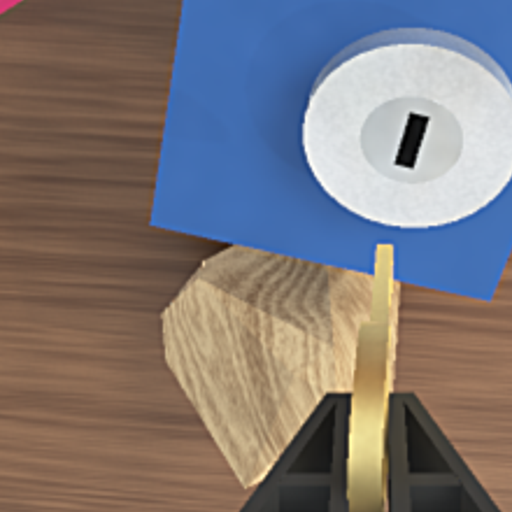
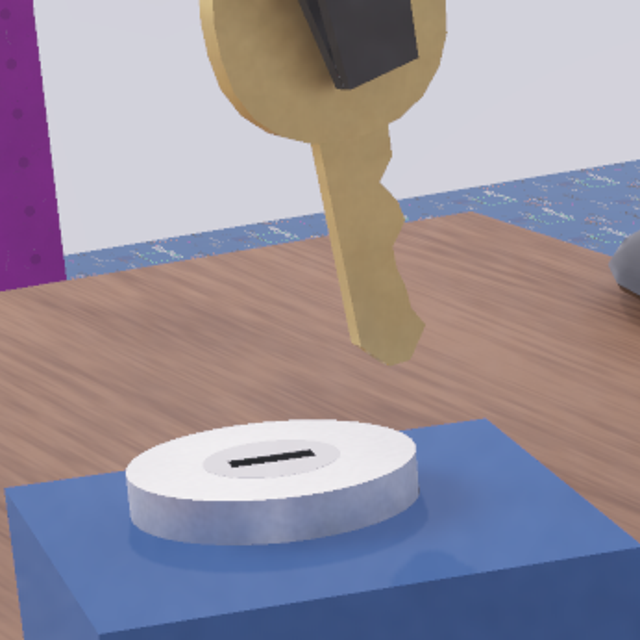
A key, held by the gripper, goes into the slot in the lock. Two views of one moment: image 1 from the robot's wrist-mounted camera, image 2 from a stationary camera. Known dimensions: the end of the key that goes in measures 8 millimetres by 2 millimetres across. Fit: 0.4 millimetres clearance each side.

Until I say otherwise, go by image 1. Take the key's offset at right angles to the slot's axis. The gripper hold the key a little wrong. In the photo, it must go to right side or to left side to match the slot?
Right side
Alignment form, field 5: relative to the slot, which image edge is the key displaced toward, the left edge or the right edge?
Left edge
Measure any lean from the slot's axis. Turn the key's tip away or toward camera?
toward
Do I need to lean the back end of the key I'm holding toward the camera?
No.
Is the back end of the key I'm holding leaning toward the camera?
Yes.
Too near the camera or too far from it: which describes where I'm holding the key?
Too far from it.
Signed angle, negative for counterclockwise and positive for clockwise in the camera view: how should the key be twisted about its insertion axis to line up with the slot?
13°
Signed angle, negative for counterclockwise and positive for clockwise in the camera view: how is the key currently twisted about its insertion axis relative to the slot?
-13°
